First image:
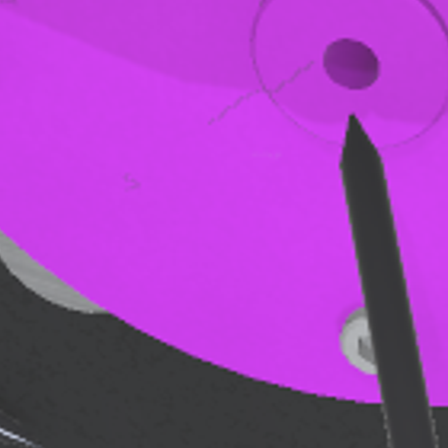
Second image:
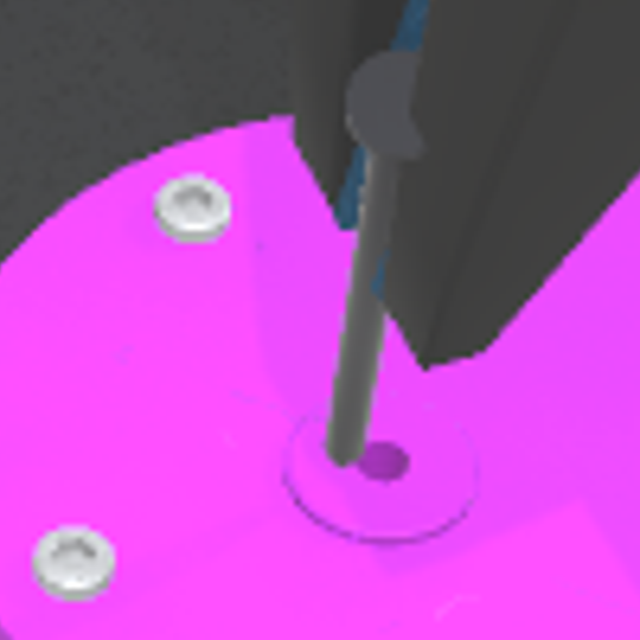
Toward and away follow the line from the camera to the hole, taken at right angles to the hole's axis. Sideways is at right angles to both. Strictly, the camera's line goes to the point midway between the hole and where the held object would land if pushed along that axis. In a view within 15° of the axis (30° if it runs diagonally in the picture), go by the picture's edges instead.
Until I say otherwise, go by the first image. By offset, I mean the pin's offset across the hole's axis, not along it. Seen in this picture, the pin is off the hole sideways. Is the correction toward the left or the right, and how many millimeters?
Toward the left, 1 mm
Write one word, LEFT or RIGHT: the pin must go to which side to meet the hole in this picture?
LEFT
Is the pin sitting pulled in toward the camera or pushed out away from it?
Pushed out away from the camera, 4 mm.
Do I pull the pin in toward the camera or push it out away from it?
Pull it in toward the camera, 4 mm.
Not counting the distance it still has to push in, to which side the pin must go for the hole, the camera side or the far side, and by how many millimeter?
To the camera side, 4 mm.
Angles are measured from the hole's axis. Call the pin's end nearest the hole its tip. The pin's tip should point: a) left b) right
b
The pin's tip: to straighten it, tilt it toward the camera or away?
Away, by 5°.
